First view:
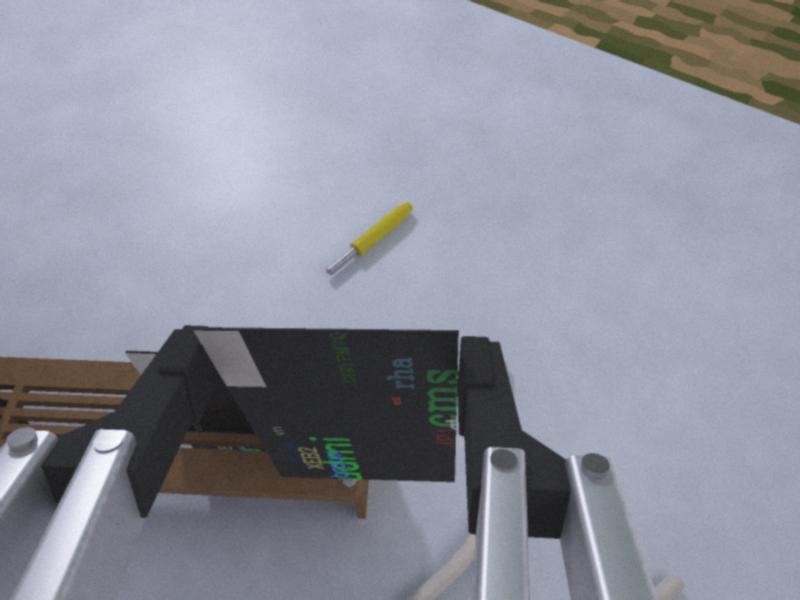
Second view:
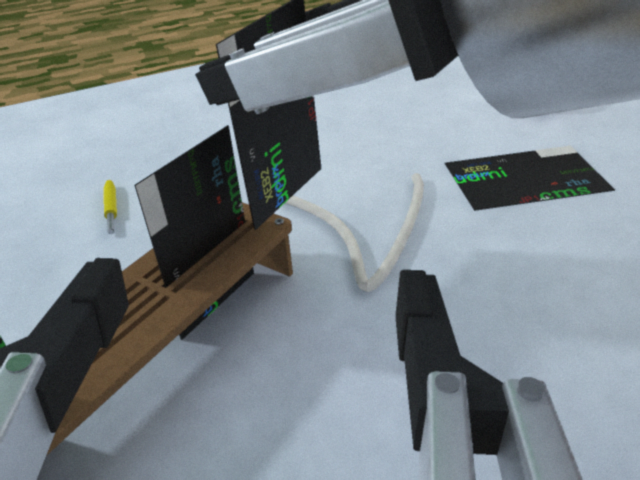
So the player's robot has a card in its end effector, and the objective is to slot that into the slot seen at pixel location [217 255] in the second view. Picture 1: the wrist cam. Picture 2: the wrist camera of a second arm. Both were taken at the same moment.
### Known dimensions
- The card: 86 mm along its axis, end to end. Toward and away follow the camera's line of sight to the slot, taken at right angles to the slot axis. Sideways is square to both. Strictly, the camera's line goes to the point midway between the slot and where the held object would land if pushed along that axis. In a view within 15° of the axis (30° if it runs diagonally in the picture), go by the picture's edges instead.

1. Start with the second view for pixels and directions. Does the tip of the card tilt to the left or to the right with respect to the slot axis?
right
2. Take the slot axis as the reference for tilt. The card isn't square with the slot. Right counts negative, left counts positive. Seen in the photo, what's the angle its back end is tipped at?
2°
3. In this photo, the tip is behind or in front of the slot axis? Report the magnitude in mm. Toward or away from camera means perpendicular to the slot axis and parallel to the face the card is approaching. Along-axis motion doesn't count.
19.9 mm behind
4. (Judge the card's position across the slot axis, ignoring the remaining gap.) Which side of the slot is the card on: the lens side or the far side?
the far side
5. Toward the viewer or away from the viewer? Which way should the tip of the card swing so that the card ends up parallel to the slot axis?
toward
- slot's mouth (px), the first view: (253, 446)
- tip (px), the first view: (367, 478)
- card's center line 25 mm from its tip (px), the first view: (358, 447)
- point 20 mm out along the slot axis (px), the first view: (240, 422)
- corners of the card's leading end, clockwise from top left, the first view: (286, 474), (450, 479), (450, 482), (285, 477)
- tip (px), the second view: (289, 197)
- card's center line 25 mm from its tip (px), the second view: (283, 153)
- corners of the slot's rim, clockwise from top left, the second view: (170, 290), (253, 222), (257, 223), (175, 293)
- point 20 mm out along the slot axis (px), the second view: (209, 219)
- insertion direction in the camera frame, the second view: [0.06, 0.79, 0.61]
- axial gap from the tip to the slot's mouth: 11.5 mm
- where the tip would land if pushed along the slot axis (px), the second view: (292, 217)
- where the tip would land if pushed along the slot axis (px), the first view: (369, 490)
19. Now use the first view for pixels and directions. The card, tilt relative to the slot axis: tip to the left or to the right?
right
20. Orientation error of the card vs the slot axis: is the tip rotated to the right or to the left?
right
